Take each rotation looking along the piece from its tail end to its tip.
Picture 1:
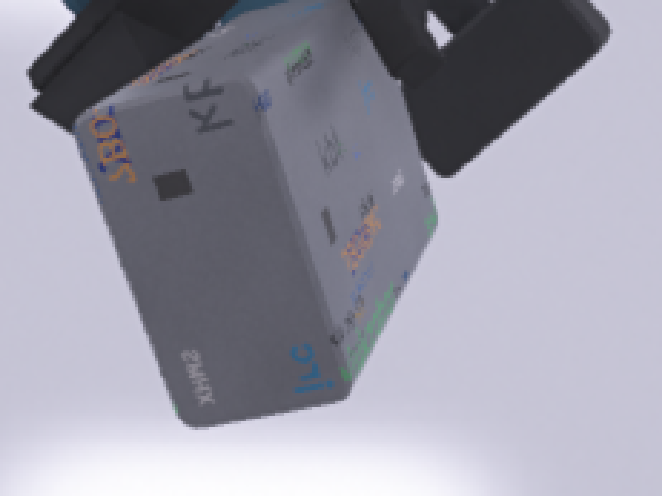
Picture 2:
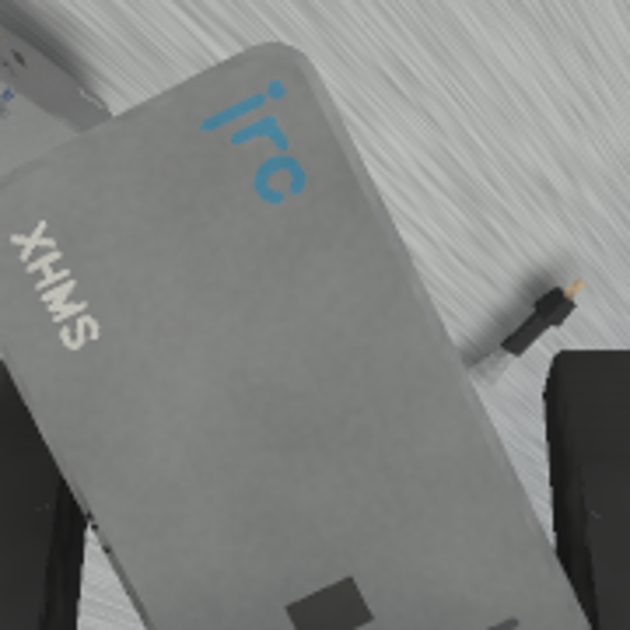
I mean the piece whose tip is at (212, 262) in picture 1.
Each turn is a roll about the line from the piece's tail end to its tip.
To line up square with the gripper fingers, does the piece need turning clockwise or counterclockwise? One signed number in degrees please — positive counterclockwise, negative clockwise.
-27
